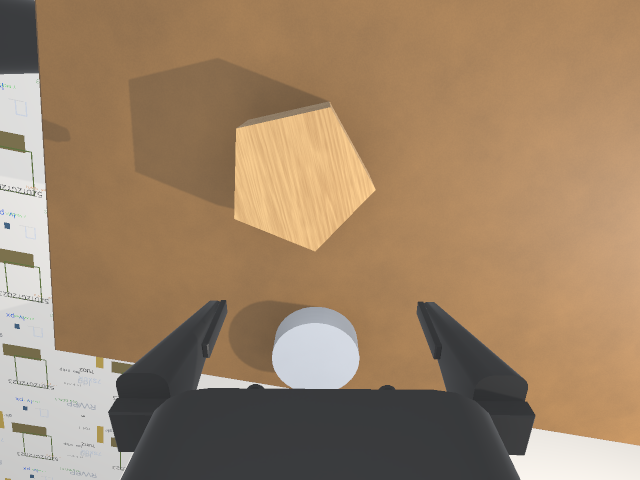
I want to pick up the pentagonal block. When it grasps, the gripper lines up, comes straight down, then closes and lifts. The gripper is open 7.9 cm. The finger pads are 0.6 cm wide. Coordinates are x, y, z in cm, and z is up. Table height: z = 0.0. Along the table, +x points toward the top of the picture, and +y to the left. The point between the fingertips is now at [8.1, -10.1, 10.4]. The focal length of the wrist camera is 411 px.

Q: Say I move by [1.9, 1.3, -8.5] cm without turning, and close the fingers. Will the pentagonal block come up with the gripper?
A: Yes.

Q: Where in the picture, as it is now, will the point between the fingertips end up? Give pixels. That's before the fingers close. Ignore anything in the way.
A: [300, 201]

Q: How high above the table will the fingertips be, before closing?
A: 1.9 cm

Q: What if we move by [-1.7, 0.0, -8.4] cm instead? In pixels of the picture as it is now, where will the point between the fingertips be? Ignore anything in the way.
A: [321, 257]

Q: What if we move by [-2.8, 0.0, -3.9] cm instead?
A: [322, 313]
